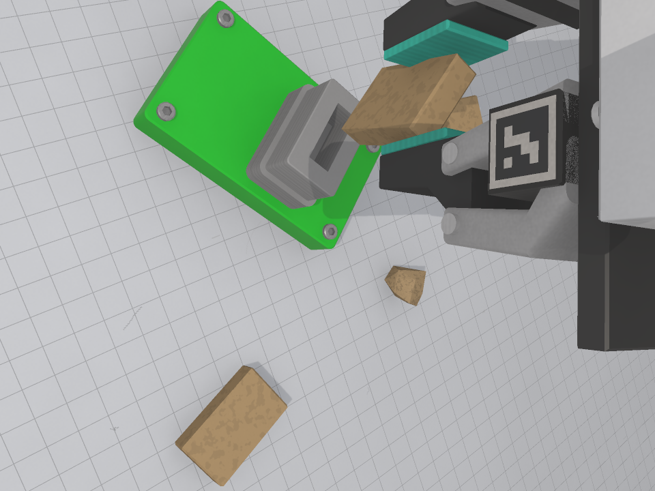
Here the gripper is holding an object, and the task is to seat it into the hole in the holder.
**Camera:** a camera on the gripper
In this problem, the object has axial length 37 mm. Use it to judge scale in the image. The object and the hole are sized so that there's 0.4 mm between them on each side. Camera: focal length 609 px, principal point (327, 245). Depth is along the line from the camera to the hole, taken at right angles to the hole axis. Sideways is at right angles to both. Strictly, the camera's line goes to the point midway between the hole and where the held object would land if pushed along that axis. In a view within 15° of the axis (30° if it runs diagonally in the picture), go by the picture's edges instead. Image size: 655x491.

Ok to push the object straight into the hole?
No. Tilt the object's rear end 8° toward the top of the picture and 11° to the far side, pivoting on its tip. Shift the object 5.1 mm toward the bottom of the picture and 3.6 mm to the far side. Then slide it straight in.
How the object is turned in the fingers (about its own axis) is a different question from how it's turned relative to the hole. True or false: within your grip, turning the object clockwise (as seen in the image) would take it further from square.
True
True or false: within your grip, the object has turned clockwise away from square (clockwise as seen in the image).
True
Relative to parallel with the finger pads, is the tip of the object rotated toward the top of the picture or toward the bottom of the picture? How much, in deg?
up, 12°
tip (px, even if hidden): (369, 106)
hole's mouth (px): (333, 137)
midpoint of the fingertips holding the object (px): (412, 110)
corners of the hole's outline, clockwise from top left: (338, 102), (355, 118), (327, 171), (309, 157)
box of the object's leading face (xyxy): [343, 71, 395, 141]
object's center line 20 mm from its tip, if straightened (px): (415, 89)
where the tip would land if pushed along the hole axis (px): (319, 125)
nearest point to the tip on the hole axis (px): (384, 120)
